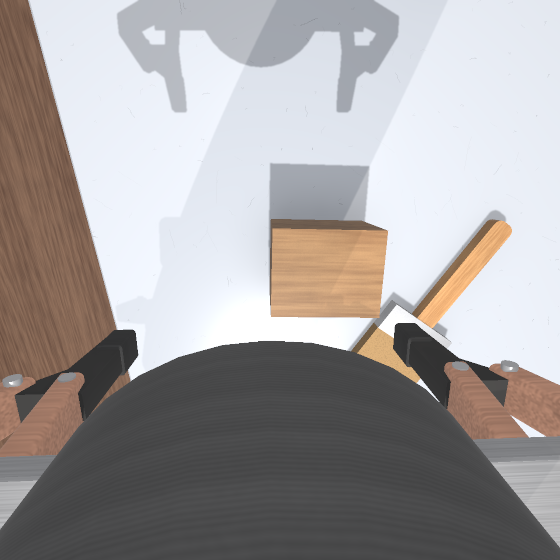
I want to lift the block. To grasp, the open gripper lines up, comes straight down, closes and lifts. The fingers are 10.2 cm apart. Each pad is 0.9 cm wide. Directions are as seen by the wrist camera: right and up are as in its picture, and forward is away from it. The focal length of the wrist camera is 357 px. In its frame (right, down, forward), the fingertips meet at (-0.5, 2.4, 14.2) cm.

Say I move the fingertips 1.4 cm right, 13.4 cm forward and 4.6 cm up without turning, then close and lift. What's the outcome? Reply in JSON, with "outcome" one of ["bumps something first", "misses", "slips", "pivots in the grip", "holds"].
{"outcome": "bumps something first"}

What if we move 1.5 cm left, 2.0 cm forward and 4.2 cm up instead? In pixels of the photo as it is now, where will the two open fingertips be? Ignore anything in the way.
(123, 240) and (347, 237)

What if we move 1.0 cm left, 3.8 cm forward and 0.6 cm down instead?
(147, 341) and (349, 336)

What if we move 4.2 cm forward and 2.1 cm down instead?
(170, 369) and (367, 364)
